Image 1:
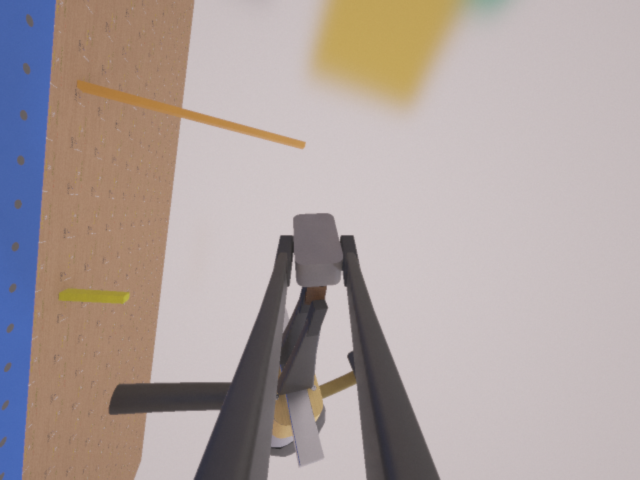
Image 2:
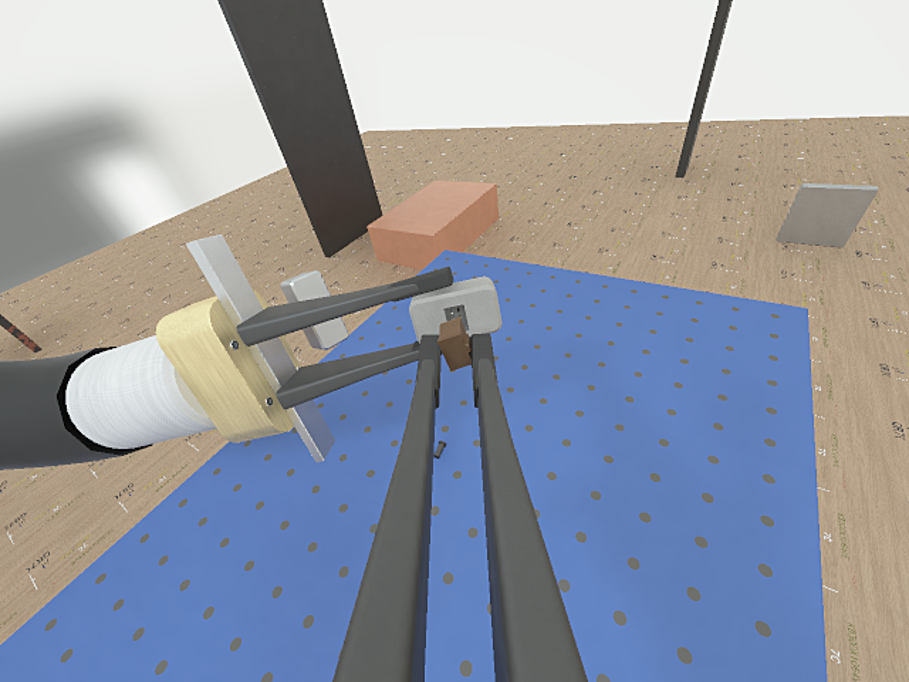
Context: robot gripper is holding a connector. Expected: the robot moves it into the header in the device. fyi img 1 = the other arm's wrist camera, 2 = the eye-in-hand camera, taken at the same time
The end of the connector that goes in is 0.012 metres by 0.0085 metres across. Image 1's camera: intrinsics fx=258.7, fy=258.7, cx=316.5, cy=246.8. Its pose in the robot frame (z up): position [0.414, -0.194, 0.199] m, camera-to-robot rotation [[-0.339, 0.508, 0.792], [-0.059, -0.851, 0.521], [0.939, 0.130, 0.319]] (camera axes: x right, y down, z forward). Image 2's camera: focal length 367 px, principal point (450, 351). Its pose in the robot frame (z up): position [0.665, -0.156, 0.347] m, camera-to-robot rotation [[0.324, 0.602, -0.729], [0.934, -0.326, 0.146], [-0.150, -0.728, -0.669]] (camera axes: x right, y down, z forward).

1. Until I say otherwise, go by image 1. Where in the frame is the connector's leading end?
(317, 283)

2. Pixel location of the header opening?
(314, 259)

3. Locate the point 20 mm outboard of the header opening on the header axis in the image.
(314, 282)

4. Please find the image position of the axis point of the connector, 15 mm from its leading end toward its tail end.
(315, 298)

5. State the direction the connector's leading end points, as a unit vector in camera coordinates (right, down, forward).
[0.09, -0.75, -0.65]

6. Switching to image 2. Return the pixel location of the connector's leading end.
(455, 332)

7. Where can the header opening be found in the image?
(456, 319)

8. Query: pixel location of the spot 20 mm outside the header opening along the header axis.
(457, 336)

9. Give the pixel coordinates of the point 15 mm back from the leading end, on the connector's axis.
(455, 351)

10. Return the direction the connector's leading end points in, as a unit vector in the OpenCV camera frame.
[0.01, -0.50, 0.87]

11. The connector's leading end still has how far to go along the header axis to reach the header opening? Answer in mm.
21 mm

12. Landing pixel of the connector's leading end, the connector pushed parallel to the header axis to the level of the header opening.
(455, 315)

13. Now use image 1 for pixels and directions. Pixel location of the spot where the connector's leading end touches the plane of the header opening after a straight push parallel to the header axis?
(317, 259)

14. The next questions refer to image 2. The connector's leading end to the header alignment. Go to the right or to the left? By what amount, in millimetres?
Right, 1 mm

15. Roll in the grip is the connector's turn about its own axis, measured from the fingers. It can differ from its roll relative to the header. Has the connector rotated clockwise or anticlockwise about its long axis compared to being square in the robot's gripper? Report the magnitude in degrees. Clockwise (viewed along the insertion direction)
Anticlockwise, 20°

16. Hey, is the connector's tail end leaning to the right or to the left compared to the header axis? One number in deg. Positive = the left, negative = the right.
0

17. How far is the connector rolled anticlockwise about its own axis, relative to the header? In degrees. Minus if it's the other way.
8

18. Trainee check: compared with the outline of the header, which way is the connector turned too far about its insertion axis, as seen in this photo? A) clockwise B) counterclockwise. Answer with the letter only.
B

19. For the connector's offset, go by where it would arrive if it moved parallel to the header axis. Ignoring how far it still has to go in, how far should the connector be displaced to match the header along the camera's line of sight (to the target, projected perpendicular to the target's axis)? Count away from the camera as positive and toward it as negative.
+2 mm

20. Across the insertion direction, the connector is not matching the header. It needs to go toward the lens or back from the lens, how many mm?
Back from the lens, 2 mm.
